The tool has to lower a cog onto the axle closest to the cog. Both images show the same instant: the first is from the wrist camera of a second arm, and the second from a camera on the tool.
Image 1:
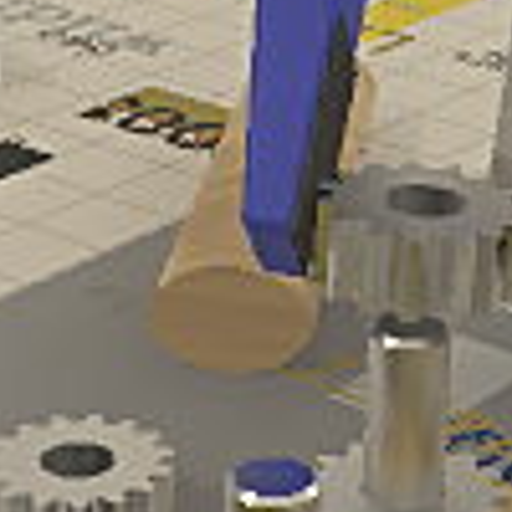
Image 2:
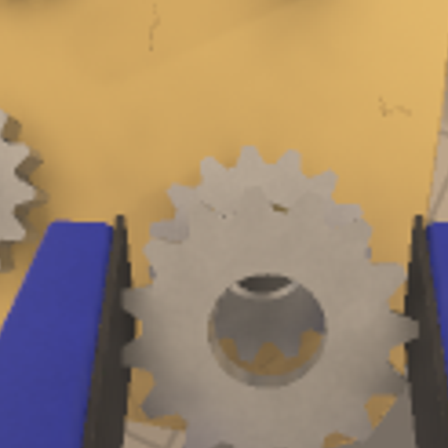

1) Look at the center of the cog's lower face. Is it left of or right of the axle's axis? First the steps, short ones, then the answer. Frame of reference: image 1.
Leading end at x=417, y=278, axle at x=410, y=324
Gap along the axis ≈ 2.9 mm
Pushed straight on, it lands at x=416, y=299
Its miss has a component of 5.3 px right
Scale that way ≈ 8.02 px/mm
Offset = 5.3 / 8.02 = 0.7 mm
Answer: Right
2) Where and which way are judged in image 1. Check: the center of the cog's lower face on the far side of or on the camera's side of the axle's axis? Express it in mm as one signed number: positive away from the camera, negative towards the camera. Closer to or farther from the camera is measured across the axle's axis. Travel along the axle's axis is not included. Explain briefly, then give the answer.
Leading end at x=417, y=278, axle at x=410, y=324
Gap along the axis ≈ 2.9 mm
Pushed straight on, it lands at x=416, y=299
Its miss has a component of 25.4 px away from the camera
Scale that way ≈ 3.39 px/mm
Offset = 25.4 / 3.39 = 7.5 mm
Answer: +7.5
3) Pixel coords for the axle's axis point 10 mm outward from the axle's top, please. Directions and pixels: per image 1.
x=413, y=250
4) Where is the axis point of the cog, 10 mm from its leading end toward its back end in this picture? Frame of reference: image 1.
x=424, y=204
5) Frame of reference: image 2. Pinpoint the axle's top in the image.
x=262, y=251
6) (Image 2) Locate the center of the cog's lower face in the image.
x=269, y=323
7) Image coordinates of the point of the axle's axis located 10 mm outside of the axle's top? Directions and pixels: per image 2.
x=264, y=250
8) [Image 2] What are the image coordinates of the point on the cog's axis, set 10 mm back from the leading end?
x=267, y=331
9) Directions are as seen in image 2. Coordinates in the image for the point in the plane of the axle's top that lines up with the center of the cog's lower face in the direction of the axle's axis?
x=268, y=322
